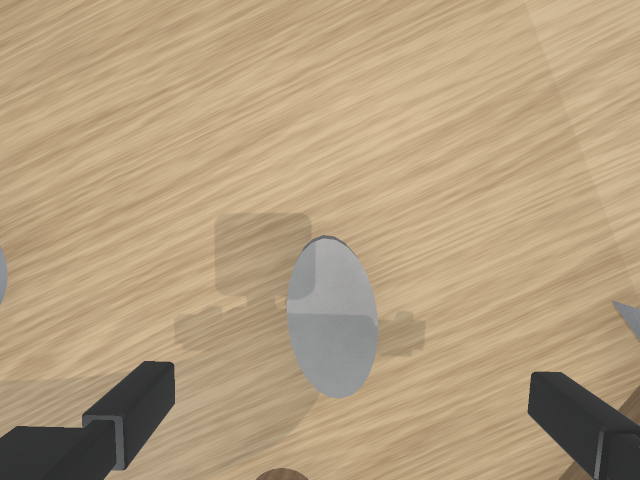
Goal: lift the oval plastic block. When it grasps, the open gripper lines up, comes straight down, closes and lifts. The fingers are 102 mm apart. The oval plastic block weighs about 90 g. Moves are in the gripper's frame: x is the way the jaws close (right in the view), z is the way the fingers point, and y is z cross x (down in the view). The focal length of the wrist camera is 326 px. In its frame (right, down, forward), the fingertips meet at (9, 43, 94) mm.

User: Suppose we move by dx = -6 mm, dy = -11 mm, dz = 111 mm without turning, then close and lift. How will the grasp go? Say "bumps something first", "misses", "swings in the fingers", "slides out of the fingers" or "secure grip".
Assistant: secure grip
